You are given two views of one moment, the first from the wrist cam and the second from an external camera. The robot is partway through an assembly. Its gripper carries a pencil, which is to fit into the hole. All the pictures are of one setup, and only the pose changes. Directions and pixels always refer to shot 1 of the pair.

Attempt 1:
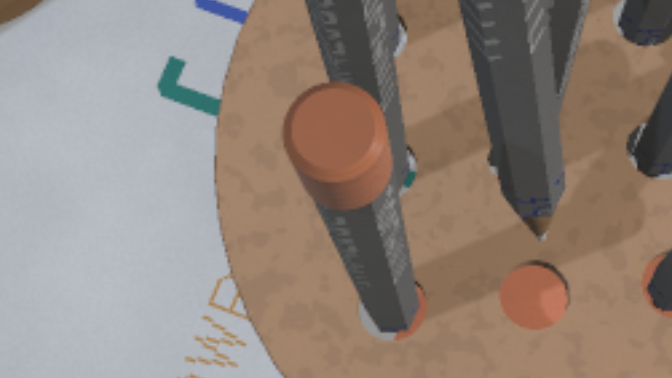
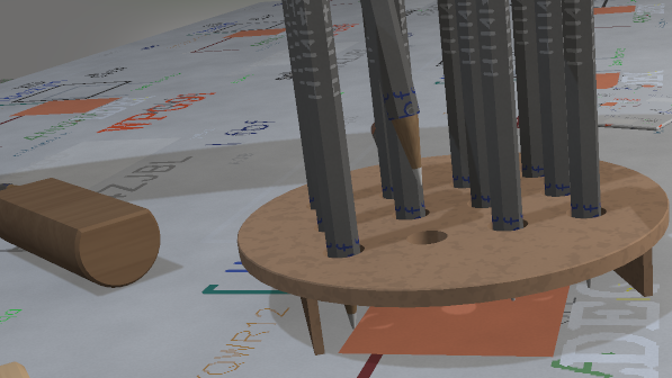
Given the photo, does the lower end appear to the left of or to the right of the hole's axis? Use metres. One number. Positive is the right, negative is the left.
0.0004

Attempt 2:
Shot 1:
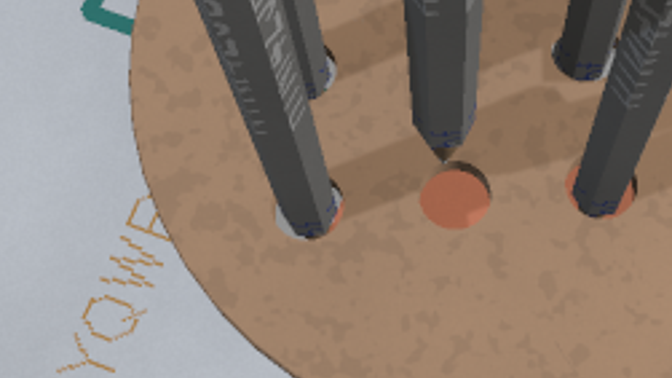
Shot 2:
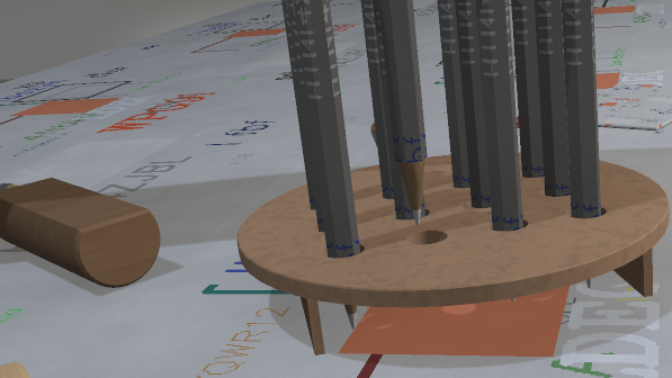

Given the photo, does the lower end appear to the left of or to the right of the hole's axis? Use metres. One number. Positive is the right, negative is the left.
-0.0020
